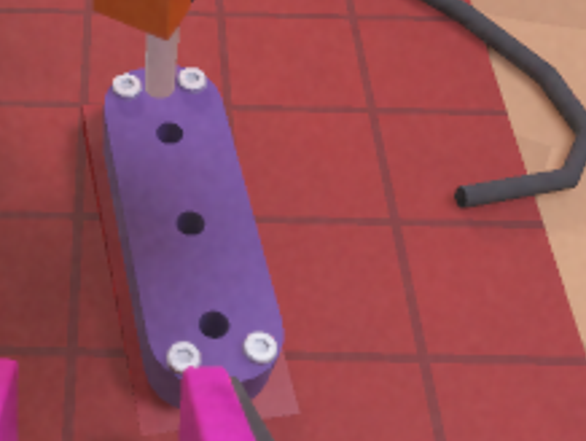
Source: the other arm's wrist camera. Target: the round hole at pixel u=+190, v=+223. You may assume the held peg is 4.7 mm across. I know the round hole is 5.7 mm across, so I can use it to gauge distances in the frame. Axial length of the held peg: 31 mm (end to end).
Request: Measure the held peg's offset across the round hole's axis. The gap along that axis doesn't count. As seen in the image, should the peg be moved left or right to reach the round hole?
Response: Right

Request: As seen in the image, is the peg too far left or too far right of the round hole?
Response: Too far left
